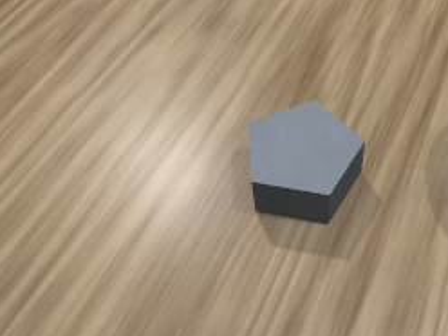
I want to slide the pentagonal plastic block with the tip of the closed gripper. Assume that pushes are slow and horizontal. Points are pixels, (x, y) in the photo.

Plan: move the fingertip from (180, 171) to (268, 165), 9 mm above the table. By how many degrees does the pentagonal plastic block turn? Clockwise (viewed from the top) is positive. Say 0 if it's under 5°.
0
